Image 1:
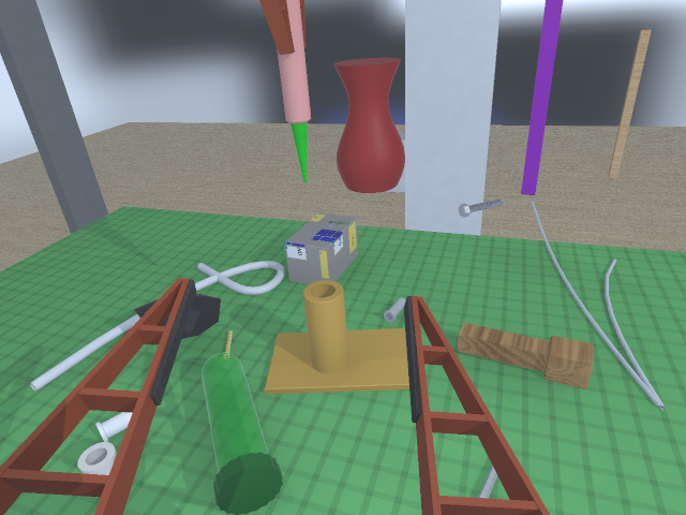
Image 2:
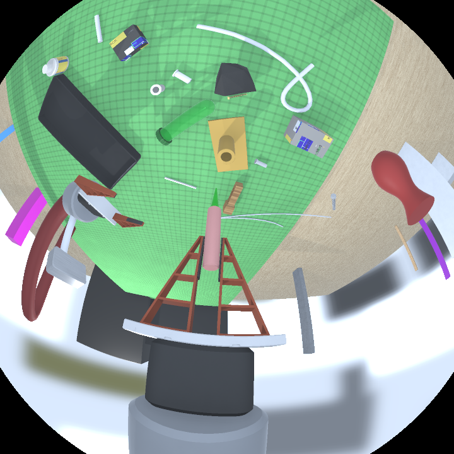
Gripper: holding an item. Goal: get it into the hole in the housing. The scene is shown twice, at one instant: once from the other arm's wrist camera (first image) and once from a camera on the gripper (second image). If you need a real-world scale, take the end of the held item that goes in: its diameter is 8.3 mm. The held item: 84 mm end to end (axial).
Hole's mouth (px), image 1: (323, 290)
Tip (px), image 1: (305, 182)
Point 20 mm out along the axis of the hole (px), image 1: (319, 260)
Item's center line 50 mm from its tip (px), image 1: (293, 74)
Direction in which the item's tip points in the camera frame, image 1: [0.07, 0.88, 0.48]
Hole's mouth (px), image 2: (226, 156)
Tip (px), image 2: (216, 188)
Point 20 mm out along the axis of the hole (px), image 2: (226, 164)
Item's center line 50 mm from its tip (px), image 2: (213, 228)
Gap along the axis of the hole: 69.6 mm
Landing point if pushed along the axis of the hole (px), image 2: (219, 156)
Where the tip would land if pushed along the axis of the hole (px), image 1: (318, 299)
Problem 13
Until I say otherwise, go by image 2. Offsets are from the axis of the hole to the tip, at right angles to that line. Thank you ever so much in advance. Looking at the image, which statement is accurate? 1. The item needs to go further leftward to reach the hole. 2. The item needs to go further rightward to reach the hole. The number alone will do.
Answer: 2
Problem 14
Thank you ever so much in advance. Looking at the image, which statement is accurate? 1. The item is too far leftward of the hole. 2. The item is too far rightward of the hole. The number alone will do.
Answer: 1
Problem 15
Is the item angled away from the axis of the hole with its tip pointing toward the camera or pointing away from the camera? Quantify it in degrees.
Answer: 0°
